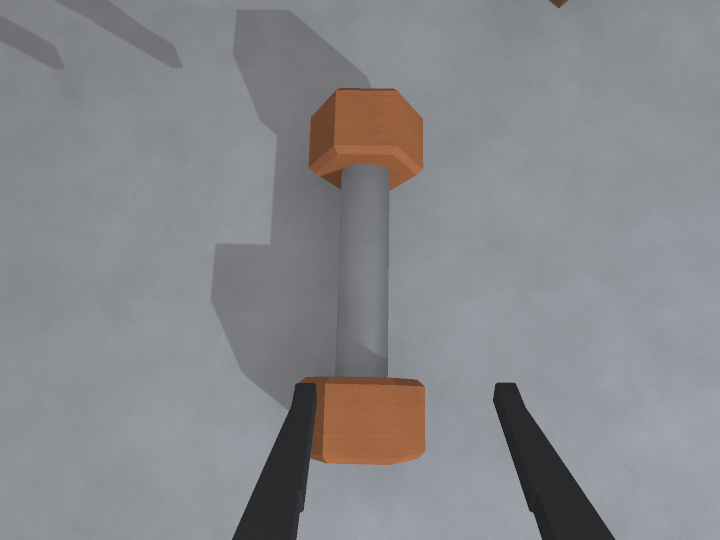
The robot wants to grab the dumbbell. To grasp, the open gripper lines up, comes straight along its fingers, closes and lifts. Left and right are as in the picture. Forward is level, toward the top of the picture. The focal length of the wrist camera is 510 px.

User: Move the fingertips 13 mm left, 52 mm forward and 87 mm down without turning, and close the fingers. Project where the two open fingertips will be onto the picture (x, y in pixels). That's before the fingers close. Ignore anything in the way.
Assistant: (308, 278) and (414, 277)

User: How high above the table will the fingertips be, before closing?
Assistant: 26 mm

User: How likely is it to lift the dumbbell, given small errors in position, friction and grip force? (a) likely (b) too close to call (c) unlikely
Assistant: a
